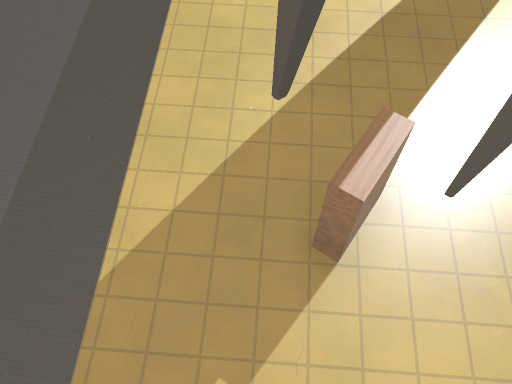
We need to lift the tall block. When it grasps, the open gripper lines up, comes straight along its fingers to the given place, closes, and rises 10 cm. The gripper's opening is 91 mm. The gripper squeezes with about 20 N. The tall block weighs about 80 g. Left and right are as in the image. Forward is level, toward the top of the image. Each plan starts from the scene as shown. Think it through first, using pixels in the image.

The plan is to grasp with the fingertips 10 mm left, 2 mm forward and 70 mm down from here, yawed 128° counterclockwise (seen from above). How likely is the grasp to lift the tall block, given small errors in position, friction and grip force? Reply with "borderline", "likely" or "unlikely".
Open fingertips: (314, 147) and (328, 277)
Their height above the table: 60 mm
Way in: clear.
The fingers overlap it by 8 mm from their tips.
They meet a corner or a slope.
That's too steep for friction to hold.
Answer: unlikely

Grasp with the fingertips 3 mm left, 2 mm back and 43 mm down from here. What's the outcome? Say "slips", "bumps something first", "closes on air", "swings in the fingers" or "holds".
Open fingertips: (273, 151) and (412, 235)
Their height above the table: 87 mm
Way in: clear.
The fingers overlap it by 5 mm from their tips.
Width at the pads: 21 mm
Once gripped, the pads press on it head-on.
Weight: about 80 g
Center of mass: (358, 190)
The pads can hold that.
Answer: holds

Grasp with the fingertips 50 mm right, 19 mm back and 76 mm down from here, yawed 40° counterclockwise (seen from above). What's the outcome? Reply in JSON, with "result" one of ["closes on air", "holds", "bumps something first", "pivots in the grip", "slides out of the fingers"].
Open fingertips: (345, 246) and (493, 240)
Their height above the table: 54 mm
Way in: a finger hits the tall block at (345, 187).
Answer: {"result": "bumps something first"}

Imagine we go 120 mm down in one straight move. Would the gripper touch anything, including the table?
Path of the gripper's tip: (359, 141) to (325, 243)
Height above the table: 130 mm to 10 mm
Nothing is in the way.
Answer: No.

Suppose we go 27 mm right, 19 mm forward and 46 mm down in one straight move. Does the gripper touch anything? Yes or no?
Path of the gripper's tip: (359, 141) to (385, 162)
Height above the table: 130 mm to 84 mm
Nothing is in the way.
Answer: No
